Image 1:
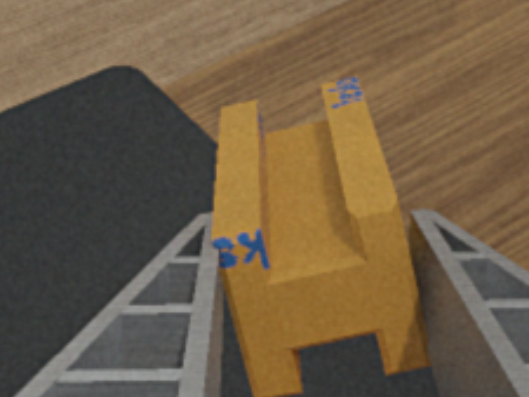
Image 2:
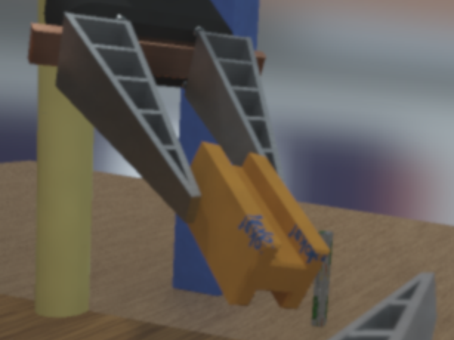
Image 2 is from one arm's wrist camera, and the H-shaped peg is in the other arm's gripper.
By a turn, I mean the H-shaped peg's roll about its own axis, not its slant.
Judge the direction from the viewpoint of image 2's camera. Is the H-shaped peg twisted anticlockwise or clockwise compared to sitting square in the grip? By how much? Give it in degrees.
12.5° clockwise
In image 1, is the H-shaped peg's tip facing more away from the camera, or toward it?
Away
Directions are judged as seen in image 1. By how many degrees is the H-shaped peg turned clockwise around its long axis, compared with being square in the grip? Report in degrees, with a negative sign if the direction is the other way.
-12.5
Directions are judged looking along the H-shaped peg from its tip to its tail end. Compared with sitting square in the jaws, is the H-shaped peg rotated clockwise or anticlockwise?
Clockwise
